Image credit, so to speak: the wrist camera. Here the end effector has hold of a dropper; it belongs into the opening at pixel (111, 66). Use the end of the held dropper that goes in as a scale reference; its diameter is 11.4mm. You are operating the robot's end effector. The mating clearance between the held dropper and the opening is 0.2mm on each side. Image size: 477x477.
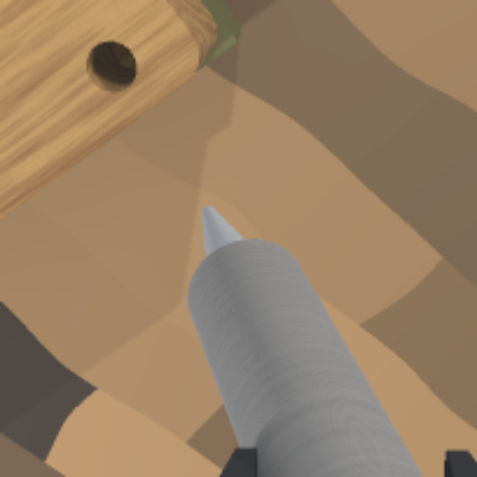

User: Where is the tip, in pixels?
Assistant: (208,211)
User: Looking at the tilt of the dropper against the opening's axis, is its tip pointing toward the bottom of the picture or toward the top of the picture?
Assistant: up
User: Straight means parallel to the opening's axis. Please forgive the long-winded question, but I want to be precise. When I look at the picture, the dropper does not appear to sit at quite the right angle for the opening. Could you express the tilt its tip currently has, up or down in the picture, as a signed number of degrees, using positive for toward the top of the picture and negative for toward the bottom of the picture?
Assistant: +7.8°
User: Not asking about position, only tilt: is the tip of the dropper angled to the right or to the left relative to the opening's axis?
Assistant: left
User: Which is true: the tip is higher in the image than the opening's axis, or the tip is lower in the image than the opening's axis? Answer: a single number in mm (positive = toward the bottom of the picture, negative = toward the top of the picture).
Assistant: +14.3
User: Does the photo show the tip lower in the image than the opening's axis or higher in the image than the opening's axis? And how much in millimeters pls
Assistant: lower, 14.3 mm
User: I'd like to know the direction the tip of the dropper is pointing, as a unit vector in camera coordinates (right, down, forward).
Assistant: [-0.28, -0.45, 0.85]
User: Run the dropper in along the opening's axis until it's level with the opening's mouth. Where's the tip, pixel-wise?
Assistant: (245,128)
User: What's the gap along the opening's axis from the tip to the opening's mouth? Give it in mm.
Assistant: Unclear when looking along the axis: probably 55 to 85 mm. A look from the side would settle it.
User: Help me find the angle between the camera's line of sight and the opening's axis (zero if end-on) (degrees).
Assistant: 14.9 degrees
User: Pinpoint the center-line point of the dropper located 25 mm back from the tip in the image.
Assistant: (237,272)
